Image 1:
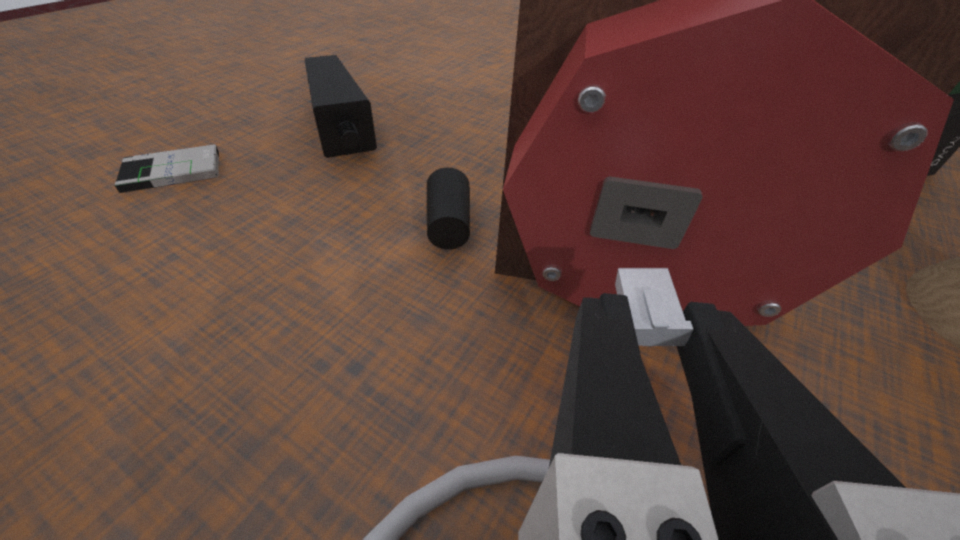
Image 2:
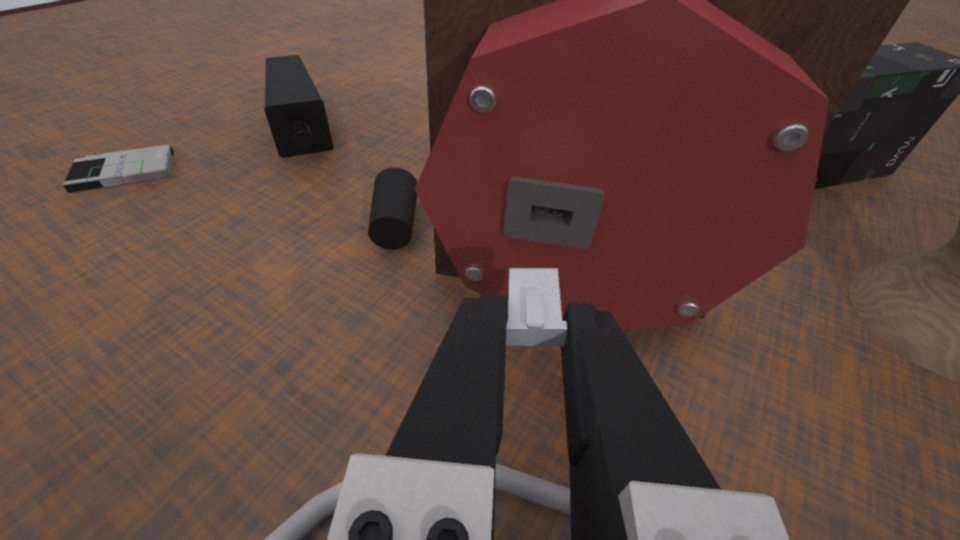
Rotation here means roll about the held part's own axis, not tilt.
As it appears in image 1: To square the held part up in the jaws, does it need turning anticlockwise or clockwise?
Clockwise
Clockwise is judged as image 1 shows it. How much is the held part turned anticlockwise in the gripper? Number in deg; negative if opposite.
8.3
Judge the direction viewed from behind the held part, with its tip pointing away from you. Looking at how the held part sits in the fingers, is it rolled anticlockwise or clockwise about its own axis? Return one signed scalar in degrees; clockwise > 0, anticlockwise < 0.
-8.3
